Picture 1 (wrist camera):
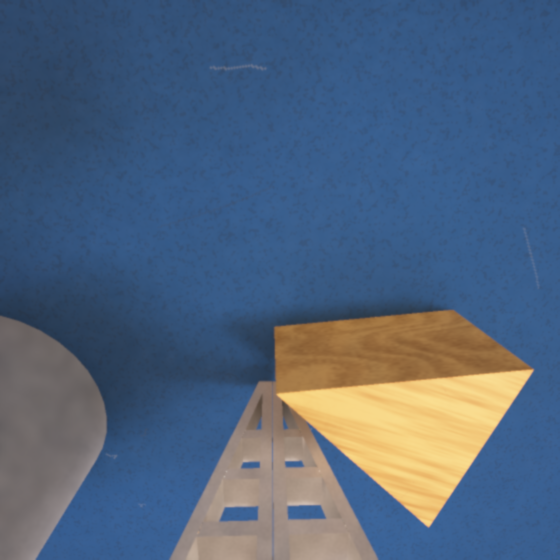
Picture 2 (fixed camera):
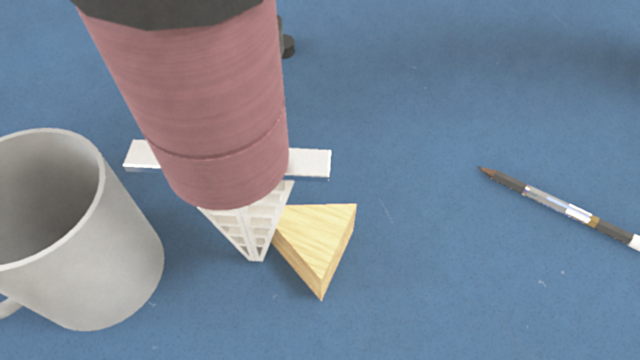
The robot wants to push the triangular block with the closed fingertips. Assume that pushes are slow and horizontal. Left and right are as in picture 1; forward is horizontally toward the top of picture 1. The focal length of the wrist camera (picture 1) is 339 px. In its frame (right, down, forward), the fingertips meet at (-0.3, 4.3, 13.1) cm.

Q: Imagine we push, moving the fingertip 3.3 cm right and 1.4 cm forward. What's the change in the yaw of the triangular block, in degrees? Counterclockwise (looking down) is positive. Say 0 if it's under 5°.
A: -31

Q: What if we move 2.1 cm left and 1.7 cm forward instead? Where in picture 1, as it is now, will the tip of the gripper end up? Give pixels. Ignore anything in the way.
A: (216, 353)
